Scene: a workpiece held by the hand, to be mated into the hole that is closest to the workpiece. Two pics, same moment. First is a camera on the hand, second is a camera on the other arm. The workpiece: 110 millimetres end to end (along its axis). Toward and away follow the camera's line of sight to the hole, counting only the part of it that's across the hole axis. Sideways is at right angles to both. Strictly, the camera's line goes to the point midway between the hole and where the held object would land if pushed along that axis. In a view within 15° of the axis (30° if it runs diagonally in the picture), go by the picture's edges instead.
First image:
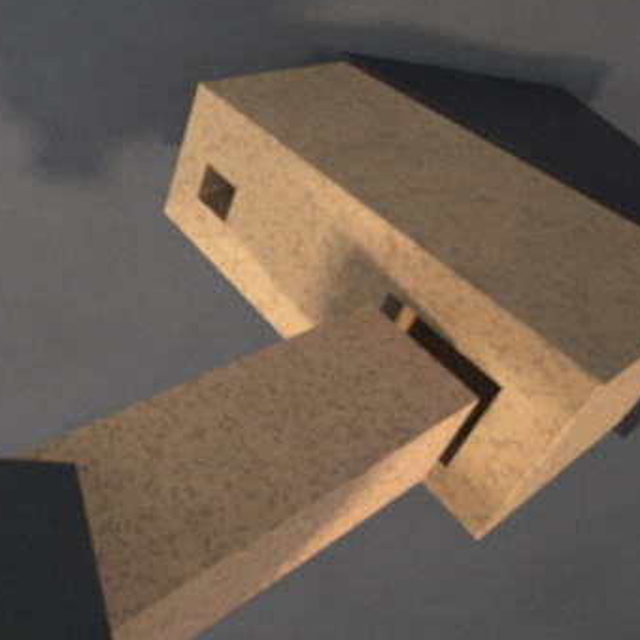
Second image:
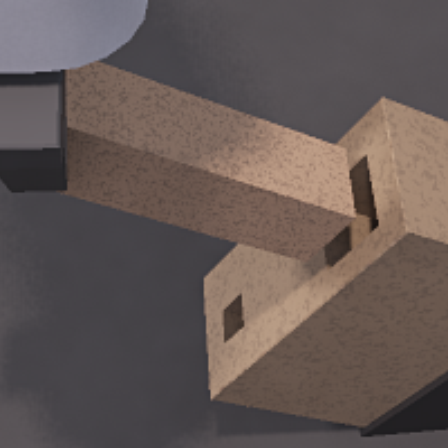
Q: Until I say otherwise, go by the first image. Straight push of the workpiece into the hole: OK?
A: Yes. It's lined up and straight, so push it straight in.
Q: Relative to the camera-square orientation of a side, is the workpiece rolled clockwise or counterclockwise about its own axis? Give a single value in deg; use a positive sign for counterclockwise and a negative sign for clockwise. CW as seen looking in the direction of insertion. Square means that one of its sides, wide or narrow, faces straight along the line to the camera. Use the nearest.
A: 19
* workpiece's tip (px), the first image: [396, 388]
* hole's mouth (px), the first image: [417, 378]
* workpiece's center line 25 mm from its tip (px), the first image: [302, 439]
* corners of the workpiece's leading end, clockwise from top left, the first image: [370, 302], [479, 398], [424, 477], [330, 379]
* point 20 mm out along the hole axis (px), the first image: [347, 417]
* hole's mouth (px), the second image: [346, 213]
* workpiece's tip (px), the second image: [326, 205]
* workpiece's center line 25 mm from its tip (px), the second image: [242, 179]
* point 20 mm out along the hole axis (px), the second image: [281, 193]
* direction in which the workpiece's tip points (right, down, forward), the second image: [0.84, 0.24, 0.49]
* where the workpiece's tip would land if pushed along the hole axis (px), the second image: [346, 212]
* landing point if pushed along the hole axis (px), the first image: [417, 376]
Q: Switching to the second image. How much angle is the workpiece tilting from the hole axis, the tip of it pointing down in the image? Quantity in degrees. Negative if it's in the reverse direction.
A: 0
